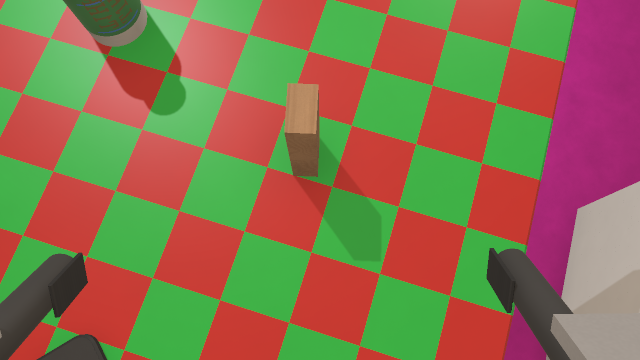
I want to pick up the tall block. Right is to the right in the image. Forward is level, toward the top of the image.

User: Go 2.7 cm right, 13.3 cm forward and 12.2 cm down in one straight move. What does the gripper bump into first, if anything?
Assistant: Nothing
